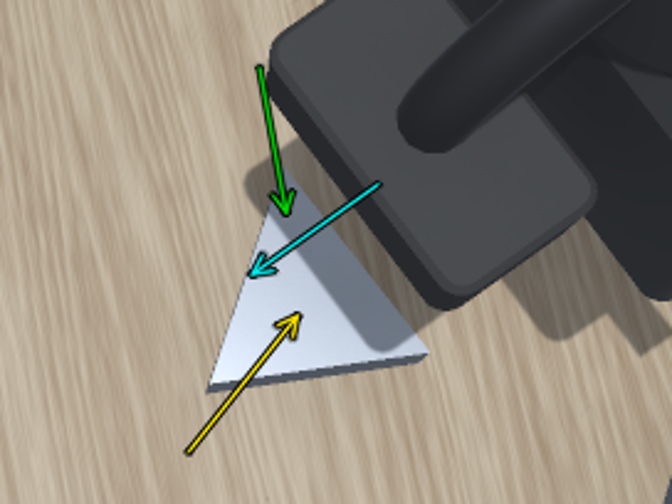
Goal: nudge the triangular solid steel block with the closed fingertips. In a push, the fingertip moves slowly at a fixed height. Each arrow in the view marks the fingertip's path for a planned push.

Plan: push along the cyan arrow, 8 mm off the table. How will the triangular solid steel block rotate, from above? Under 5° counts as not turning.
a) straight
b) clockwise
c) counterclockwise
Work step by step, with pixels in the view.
The push goes from (378, 184) to (252, 274).
In the view, it goes mostly left.
The center of mass is at (303, 305).
The push's line passes above the center of mass.
Pushing left, above the center of mass, turns it counterclockwise.
Answer: c
